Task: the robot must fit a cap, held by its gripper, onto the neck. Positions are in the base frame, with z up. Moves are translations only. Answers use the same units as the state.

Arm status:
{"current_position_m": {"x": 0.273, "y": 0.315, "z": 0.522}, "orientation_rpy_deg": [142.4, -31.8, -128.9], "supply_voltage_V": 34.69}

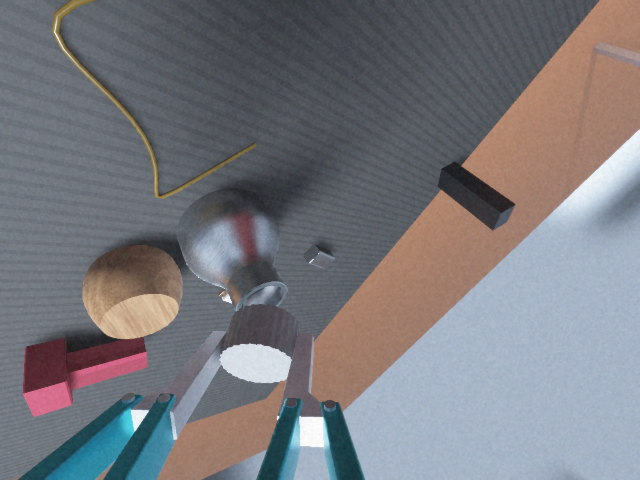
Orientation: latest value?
[142.4, -31.8, -128.9]
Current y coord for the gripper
0.315
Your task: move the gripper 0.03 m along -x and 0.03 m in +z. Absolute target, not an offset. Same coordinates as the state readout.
{"x": 0.243, "y": 0.315, "z": 0.552}
